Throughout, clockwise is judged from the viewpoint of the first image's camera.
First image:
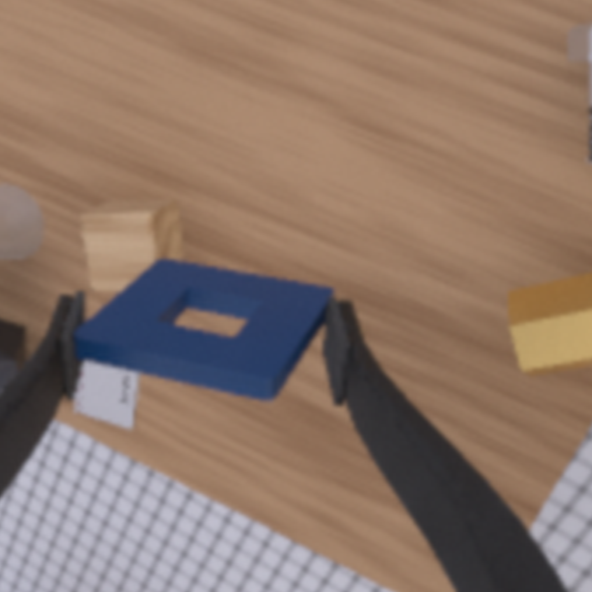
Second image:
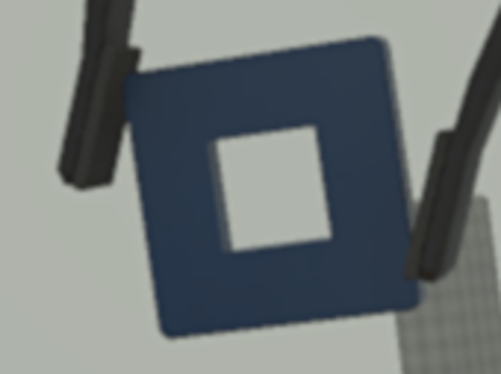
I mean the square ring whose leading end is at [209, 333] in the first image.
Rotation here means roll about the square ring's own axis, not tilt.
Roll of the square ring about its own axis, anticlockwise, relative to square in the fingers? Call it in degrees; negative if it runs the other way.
-21.8
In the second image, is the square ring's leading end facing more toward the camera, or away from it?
toward
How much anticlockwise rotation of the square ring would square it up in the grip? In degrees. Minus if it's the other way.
21.8
